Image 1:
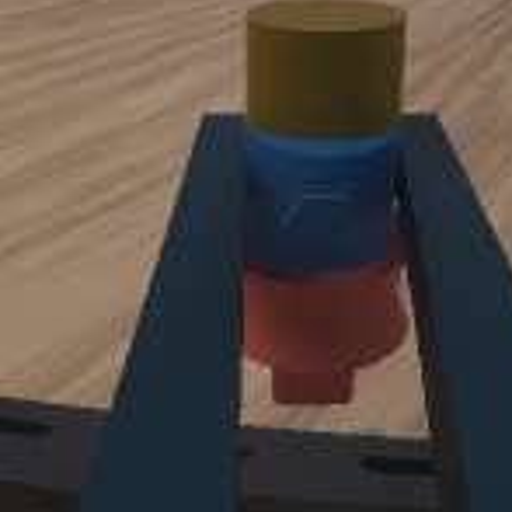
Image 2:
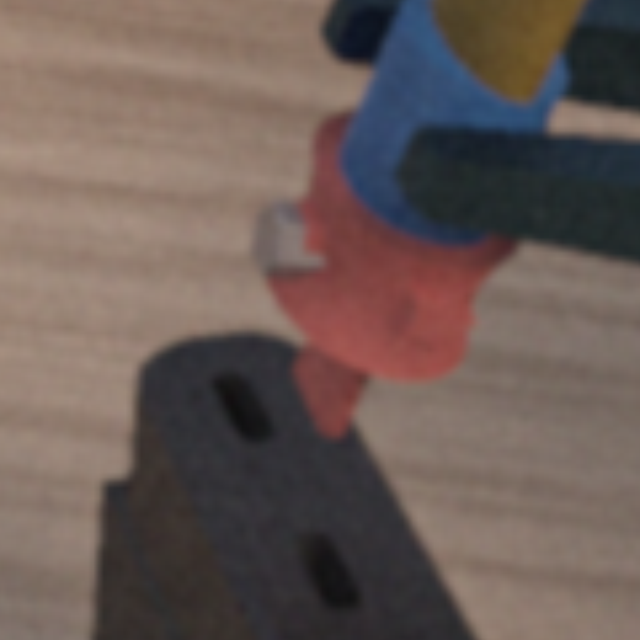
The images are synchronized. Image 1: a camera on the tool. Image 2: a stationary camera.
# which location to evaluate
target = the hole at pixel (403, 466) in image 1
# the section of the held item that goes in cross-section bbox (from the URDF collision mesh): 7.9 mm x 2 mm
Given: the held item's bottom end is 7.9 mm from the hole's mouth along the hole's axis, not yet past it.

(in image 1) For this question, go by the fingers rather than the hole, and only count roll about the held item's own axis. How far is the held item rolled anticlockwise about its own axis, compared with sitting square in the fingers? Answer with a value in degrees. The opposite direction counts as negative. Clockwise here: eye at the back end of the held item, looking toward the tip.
0
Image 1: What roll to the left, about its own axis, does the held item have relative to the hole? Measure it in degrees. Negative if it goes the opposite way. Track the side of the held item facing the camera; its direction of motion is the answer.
0
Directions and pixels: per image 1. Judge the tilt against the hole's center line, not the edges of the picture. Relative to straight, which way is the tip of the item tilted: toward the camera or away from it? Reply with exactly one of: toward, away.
away
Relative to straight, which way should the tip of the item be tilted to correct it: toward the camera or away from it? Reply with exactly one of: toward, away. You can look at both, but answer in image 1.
toward
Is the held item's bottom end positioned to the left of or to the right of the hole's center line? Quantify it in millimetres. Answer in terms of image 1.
Left, 10.1 mm
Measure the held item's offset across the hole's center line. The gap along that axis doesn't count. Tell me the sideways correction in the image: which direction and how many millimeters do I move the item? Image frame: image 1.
Right, 10.1 mm
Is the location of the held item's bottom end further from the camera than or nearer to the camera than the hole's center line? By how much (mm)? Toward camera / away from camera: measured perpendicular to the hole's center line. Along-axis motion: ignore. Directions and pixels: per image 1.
Nearer, 3.3 mm
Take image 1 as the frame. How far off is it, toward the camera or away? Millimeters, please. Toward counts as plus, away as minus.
+3.3 mm
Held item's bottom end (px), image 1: (311, 398)
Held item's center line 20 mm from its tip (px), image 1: (319, 228)
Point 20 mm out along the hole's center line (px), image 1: (438, 287)
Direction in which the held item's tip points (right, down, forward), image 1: [0.03, 0.92, 0.38]
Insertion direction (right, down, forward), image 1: [-0.10, 0.98, 0.17]
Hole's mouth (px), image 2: (243, 407)
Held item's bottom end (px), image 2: (318, 401)
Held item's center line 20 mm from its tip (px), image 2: (422, 177)
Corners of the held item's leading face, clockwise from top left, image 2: (289, 365), (314, 366), (346, 439), (322, 437)
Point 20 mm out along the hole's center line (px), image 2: (266, 180)
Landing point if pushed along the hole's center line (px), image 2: (307, 488)
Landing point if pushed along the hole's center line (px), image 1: (300, 466)
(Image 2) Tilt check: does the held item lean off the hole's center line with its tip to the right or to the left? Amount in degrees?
Left, 14°
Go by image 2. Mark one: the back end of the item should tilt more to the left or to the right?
left
